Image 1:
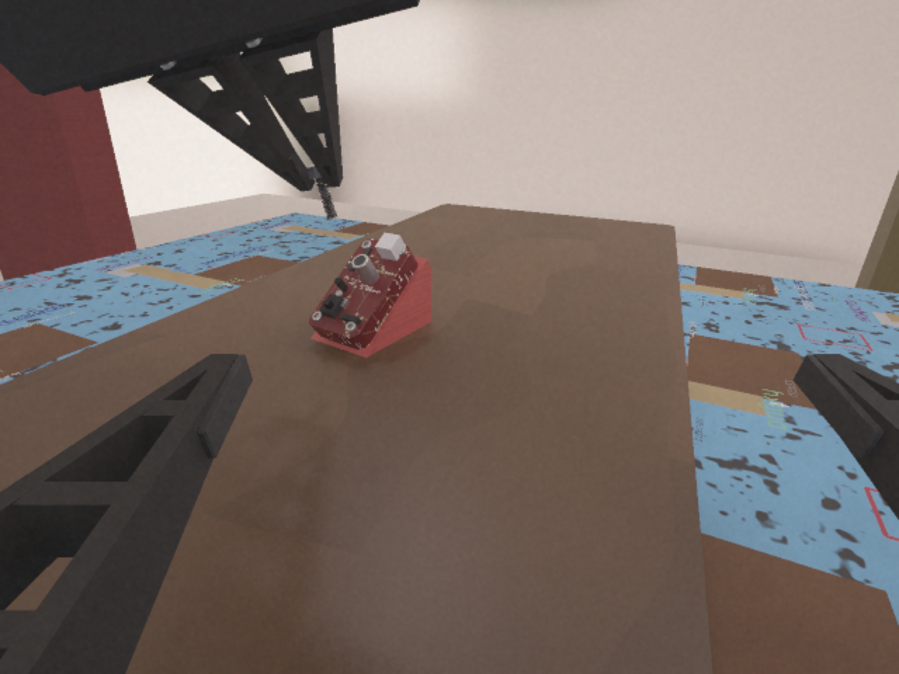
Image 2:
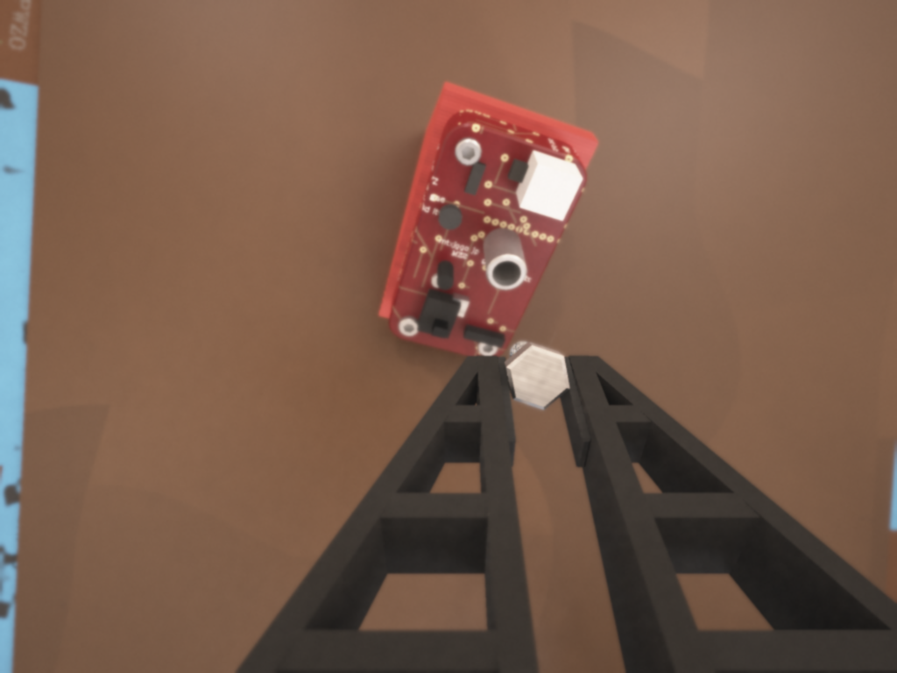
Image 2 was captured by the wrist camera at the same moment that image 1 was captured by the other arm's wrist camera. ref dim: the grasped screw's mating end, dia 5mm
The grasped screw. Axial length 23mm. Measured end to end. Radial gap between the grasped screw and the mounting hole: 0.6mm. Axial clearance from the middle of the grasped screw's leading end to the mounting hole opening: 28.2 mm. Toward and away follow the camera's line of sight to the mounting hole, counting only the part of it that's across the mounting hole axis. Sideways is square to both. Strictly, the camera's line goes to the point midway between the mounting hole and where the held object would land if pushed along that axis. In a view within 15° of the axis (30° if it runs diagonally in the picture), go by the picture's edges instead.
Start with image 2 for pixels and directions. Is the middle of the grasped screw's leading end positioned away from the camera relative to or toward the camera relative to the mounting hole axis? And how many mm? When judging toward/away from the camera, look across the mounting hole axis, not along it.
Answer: 0 mm
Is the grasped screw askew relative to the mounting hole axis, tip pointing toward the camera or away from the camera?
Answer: away
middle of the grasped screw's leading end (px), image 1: [332, 217]
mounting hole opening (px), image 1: [359, 260]
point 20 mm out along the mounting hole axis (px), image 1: [340, 231]
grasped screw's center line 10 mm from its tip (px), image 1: [325, 194]
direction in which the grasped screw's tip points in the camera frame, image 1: [0.21, 0.89, 0.41]
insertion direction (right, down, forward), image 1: [0.30, 0.53, 0.79]
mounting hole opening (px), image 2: [506, 273]
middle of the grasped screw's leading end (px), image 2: [523, 355]
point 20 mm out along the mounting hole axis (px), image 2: [515, 327]
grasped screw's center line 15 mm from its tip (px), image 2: [532, 369]
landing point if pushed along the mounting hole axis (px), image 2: [509, 273]
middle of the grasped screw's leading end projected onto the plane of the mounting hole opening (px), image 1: [360, 260]
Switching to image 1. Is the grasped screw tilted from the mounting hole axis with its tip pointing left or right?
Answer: left
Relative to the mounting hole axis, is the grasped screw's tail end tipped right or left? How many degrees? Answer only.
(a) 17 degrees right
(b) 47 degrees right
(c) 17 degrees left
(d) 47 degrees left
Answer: a
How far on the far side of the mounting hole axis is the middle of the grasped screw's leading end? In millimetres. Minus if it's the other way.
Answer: 0
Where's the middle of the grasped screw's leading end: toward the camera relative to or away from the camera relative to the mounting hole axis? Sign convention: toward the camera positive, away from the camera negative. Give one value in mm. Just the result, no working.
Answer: 0
